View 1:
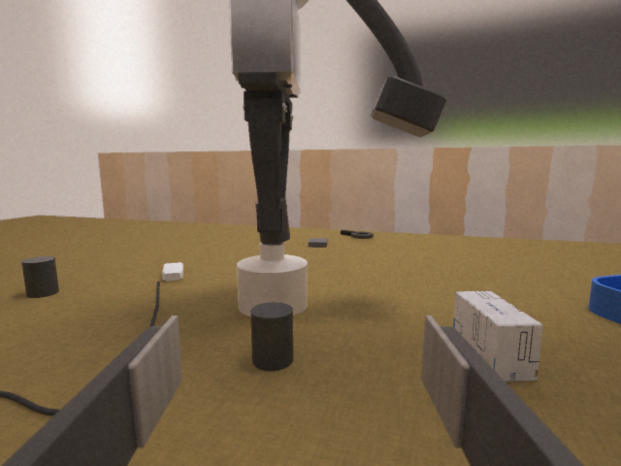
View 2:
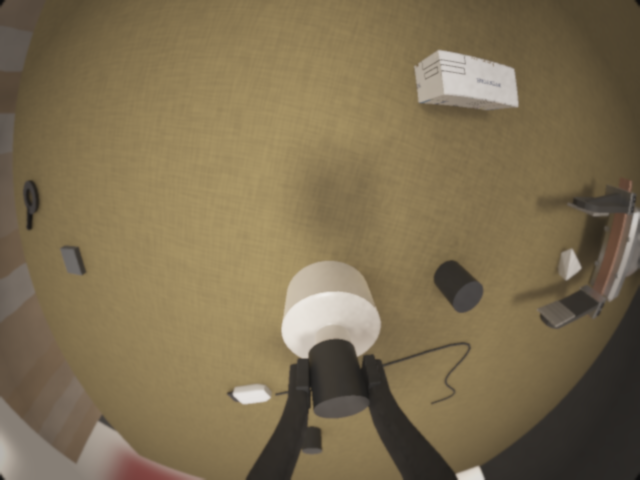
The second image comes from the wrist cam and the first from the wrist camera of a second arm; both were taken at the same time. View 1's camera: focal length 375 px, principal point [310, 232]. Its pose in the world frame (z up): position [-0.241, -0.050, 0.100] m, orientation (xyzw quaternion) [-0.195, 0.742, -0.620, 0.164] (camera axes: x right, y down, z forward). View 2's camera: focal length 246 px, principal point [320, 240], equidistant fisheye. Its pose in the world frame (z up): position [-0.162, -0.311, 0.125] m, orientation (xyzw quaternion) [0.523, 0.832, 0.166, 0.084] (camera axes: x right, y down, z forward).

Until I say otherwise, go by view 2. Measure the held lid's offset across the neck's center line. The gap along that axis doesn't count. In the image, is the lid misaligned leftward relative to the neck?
Yes
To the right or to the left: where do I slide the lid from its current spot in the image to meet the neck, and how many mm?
To the right, 1 mm
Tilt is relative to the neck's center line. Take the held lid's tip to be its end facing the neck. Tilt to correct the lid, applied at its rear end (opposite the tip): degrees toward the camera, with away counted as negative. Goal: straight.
6°
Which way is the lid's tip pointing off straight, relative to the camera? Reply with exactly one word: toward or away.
toward
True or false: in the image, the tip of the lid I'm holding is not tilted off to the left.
False
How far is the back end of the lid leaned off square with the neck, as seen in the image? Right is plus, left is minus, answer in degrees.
4°
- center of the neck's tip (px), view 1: [272, 242]
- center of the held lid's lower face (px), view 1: [275, 239]
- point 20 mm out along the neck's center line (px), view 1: [271, 215]
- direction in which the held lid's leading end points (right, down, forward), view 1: [0.10, 0.97, 0.24]
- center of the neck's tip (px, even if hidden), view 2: [334, 353]
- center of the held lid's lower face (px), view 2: [331, 353]
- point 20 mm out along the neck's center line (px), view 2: [337, 388]
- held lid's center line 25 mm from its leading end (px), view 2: [340, 401]
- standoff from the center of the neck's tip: 2 mm
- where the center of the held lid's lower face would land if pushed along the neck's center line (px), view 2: [331, 350]
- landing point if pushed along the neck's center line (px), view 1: [275, 242]
